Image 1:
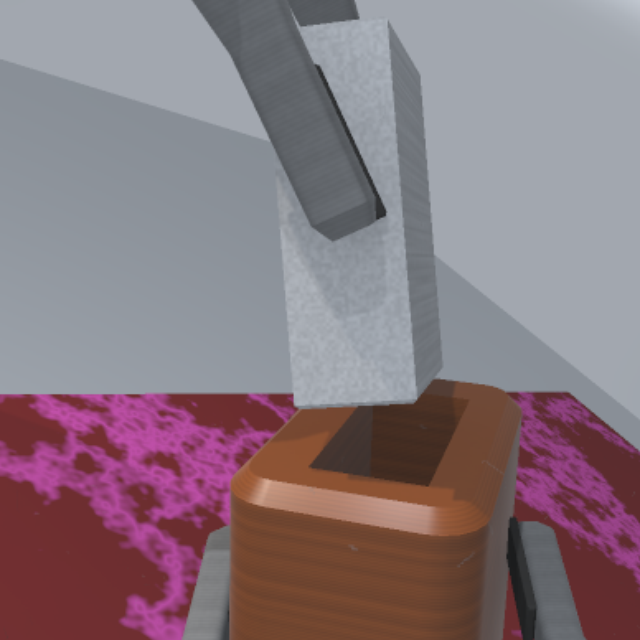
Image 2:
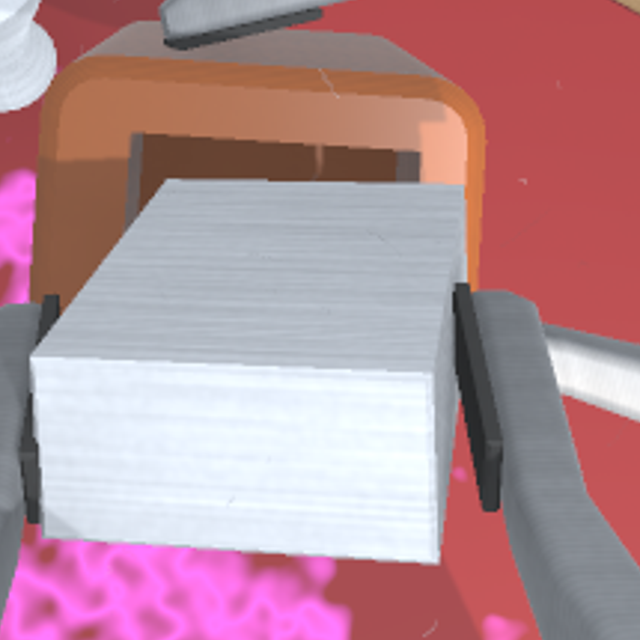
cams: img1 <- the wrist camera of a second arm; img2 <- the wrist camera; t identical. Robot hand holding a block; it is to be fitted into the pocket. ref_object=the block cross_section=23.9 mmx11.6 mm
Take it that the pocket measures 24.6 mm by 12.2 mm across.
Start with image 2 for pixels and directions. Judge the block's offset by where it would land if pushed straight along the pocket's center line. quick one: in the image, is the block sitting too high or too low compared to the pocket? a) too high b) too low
b

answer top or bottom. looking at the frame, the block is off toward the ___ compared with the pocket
bottom

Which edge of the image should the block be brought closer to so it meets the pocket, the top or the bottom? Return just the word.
top

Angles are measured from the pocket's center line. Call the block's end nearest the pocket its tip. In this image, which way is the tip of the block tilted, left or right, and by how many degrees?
Right, 11 degrees

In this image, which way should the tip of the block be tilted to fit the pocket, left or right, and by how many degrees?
Left, 11 degrees

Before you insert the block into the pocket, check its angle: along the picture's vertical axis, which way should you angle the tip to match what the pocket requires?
Down

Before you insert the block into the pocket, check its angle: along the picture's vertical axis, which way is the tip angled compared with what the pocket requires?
Up

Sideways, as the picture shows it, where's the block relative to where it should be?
Too far right

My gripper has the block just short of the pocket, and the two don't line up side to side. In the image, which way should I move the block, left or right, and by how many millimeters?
Left, 3.5 mm

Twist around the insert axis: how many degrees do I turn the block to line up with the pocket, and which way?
5°, clockwise
